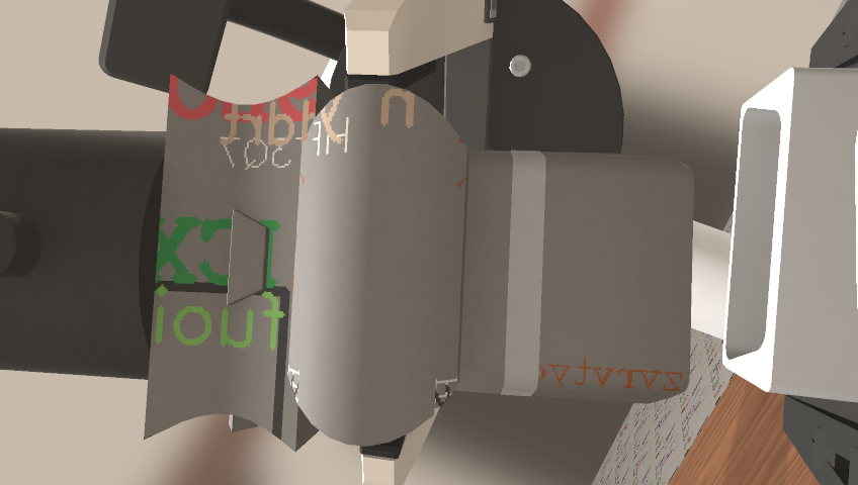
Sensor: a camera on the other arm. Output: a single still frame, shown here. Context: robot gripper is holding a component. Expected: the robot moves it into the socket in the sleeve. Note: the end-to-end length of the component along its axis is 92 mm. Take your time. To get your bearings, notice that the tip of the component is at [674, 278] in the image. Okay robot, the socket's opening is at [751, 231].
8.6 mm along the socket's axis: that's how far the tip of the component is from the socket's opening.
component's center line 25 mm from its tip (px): [460, 268]
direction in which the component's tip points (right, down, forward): [0.99, 0.04, -0.11]
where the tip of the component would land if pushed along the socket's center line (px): [754, 284]
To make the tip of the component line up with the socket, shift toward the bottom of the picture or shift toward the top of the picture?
up
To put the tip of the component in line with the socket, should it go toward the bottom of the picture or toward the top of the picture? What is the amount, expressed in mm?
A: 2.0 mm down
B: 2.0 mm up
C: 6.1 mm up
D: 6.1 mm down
C
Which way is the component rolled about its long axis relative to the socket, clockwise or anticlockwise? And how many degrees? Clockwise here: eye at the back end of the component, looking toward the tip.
anticlockwise, 2°
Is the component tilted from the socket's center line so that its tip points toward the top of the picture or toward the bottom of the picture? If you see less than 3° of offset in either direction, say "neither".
neither
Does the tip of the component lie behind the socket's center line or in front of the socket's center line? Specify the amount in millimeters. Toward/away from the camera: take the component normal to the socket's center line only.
in front, 2.4 mm
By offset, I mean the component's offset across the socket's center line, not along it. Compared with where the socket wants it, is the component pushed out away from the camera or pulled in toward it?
Pulled in
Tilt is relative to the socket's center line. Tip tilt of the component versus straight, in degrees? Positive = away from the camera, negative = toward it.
+5°
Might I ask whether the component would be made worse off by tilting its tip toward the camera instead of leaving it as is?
No
